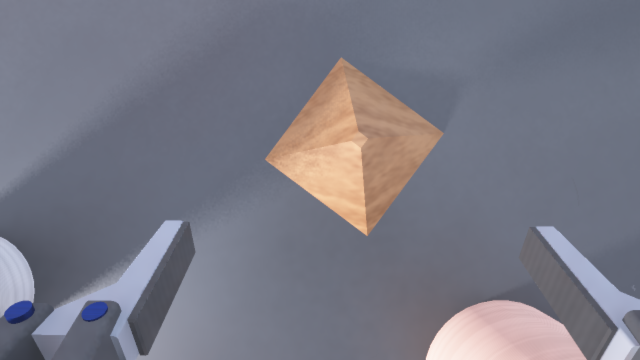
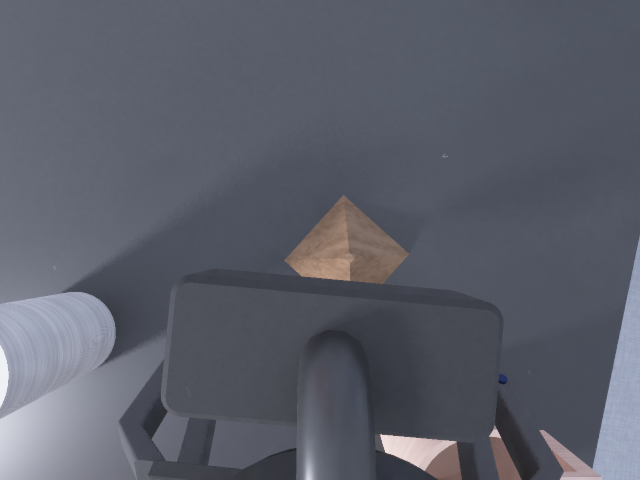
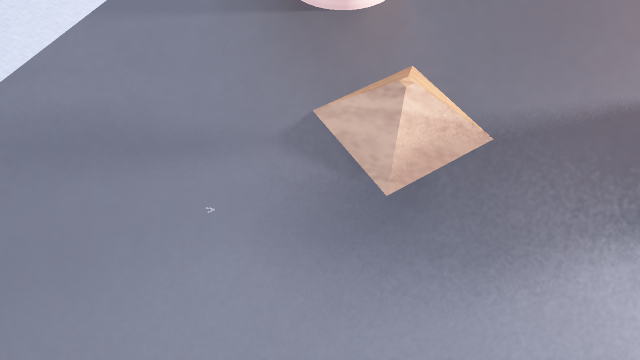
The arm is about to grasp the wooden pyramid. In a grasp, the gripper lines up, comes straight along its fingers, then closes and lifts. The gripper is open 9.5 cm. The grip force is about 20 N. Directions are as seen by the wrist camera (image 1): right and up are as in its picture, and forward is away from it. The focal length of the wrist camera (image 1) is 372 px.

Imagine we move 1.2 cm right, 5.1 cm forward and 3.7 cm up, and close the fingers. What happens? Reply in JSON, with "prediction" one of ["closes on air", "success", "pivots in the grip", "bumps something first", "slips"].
{"prediction": "slips"}

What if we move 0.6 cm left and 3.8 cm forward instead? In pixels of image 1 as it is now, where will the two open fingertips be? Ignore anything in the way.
[210, 221] and [453, 225]

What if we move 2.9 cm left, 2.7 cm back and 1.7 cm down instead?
[16, 333] and [455, 341]

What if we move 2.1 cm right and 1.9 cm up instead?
[264, 169] and [595, 174]

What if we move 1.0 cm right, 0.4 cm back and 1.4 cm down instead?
[224, 290] and [568, 296]
